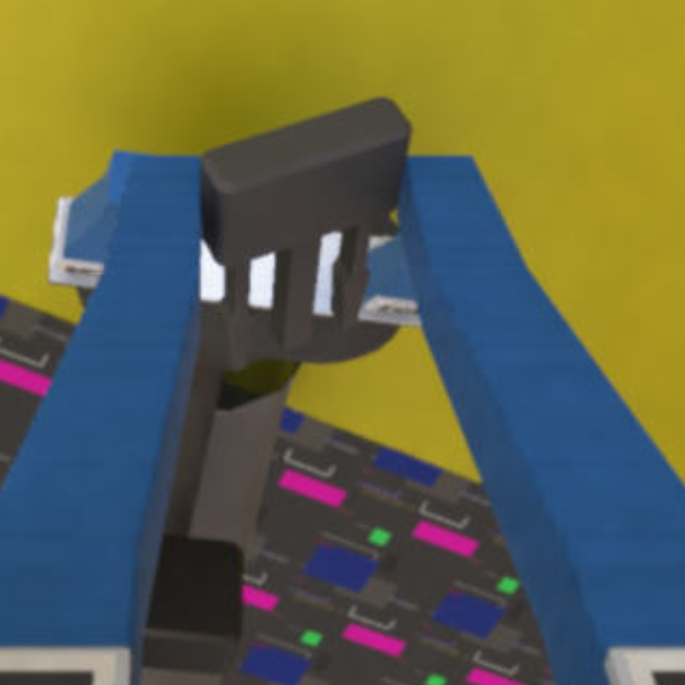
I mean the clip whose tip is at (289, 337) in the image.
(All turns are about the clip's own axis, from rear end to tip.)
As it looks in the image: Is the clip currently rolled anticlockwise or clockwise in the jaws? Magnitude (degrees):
23 deg anticlockwise

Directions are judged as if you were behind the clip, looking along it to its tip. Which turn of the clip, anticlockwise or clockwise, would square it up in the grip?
Clockwise

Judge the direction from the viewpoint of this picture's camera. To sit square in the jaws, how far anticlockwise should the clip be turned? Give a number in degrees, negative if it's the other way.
-23
